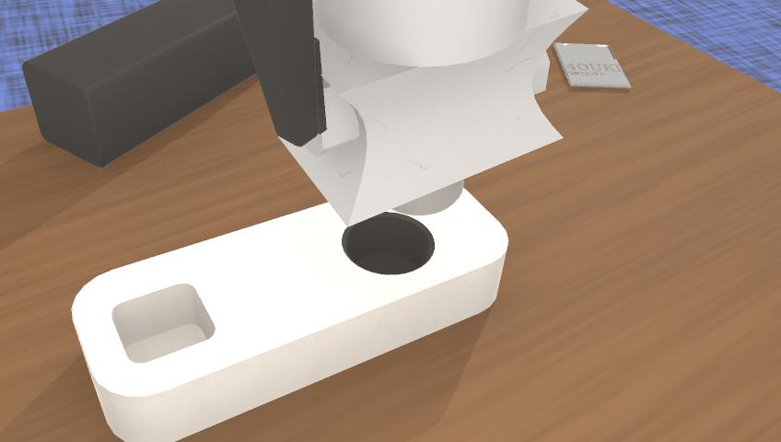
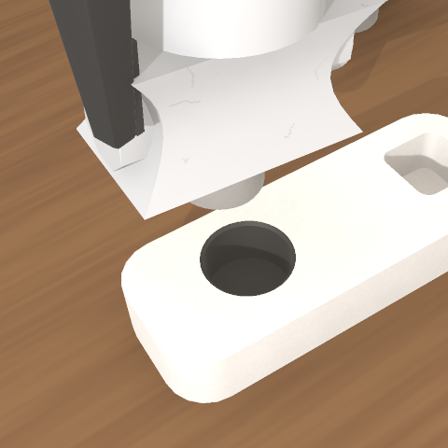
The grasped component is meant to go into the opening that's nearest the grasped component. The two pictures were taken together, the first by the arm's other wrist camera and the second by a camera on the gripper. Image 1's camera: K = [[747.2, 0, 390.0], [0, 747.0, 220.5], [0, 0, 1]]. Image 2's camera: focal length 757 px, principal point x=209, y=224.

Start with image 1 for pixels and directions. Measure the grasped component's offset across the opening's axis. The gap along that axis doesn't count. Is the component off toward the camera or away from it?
toward
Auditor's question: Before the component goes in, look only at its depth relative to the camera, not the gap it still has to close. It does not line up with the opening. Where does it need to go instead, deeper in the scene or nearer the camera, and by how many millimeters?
Deeper in the scene, 4.5 mm
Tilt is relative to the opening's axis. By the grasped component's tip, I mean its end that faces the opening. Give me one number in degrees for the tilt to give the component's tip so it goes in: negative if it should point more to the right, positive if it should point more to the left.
+4°
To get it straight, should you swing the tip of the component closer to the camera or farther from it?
closer
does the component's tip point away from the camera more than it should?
yes
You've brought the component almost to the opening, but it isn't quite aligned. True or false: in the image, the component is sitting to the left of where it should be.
False
